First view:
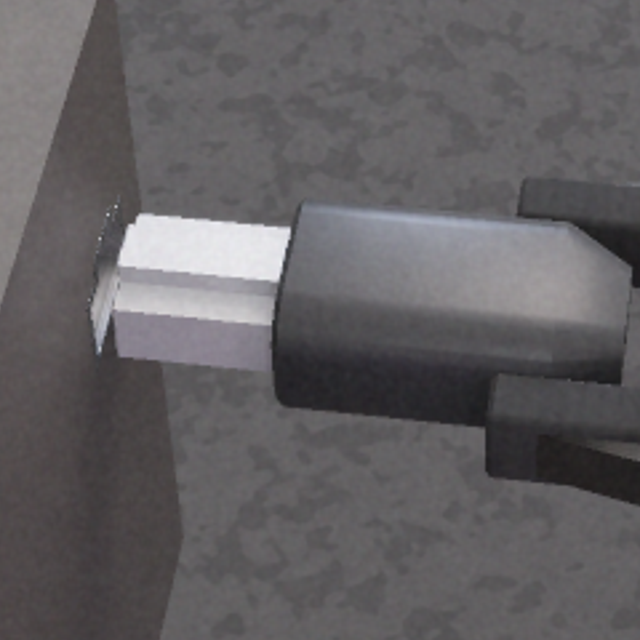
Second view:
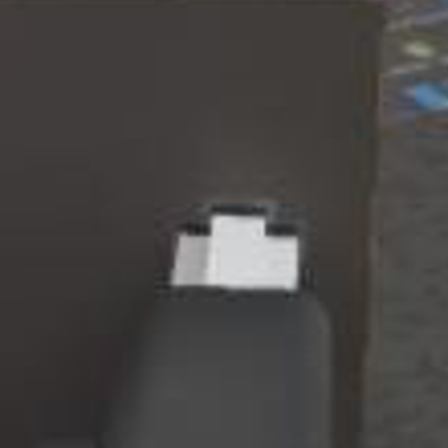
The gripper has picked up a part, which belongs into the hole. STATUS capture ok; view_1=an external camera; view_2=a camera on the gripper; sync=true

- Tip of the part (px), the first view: (126, 284)
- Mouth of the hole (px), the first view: (108, 283)
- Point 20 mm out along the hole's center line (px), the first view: (324, 304)
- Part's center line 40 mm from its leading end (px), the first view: (563, 328)
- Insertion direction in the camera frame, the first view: [-0.99, -0.09, 0.11]
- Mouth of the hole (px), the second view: (238, 255)
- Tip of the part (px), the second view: (238, 263)
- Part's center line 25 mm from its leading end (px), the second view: (225, 413)
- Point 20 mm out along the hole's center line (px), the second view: (229, 369)
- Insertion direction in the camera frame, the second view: [0.02, -0.47, 0.88]
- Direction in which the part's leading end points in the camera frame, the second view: [0.02, -0.47, 0.88]
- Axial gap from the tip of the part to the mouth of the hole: 1.7 mm
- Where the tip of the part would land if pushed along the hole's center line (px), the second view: (239, 255)
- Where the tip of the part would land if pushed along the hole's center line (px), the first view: (108, 282)
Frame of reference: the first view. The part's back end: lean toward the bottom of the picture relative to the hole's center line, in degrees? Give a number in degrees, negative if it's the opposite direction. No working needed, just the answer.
0
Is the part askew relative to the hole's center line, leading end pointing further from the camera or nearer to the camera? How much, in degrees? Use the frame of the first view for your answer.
0 degrees
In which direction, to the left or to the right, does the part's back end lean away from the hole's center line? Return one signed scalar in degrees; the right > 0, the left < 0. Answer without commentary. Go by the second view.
0
